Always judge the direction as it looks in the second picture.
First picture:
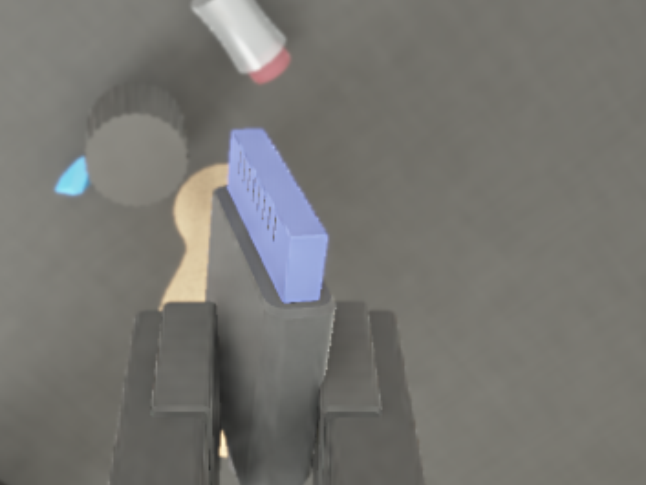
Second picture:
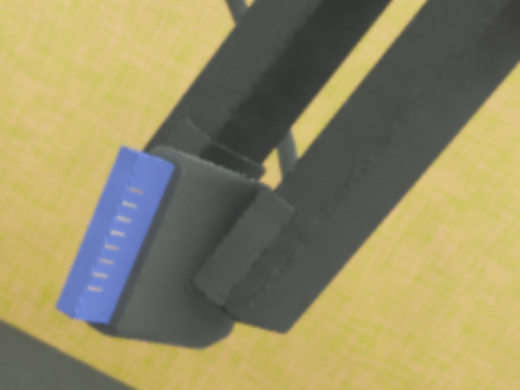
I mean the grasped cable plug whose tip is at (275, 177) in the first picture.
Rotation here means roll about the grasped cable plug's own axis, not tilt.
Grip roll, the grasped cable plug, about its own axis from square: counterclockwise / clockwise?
counterclockwise
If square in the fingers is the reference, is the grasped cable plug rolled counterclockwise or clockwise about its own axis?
counterclockwise
